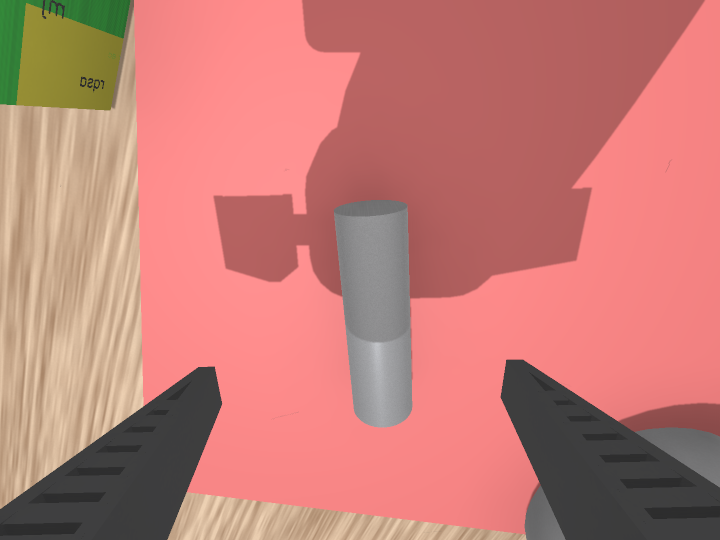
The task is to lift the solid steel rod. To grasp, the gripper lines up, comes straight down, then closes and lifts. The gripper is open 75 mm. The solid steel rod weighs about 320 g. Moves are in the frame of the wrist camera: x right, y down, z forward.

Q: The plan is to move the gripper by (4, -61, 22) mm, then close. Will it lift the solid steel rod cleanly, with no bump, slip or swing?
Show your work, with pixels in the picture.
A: Open fingertips: (258, 175) and (489, 170)
Their height above the table: 13 mm
Way in: clear.
Between the pads: nothing. They close 5 mm to the side of it.
Answer: No.

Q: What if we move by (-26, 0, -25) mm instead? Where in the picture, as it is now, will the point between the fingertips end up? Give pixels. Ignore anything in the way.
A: (227, 421)

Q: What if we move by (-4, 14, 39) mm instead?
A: (349, 388)

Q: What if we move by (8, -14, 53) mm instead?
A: (381, 307)

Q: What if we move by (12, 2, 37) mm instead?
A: (393, 357)

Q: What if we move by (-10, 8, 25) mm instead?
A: (330, 382)

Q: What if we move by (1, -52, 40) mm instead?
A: (364, 211)

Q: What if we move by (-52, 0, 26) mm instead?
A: (204, 358)
